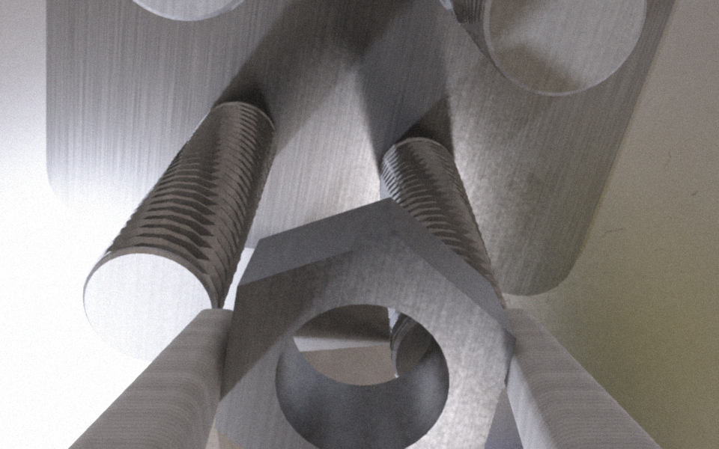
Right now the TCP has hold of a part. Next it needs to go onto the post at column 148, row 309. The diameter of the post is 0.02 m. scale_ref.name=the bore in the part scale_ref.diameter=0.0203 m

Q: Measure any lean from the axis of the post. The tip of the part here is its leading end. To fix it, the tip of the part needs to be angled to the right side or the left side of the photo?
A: It needs to be angled to the left side.
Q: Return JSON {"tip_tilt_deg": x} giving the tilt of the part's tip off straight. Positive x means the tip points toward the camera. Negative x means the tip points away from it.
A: {"tip_tilt_deg": -8}
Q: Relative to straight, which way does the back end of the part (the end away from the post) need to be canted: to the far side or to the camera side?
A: Far side
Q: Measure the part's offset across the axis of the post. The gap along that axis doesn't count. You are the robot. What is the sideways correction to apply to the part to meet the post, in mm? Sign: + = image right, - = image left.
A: -30 mm
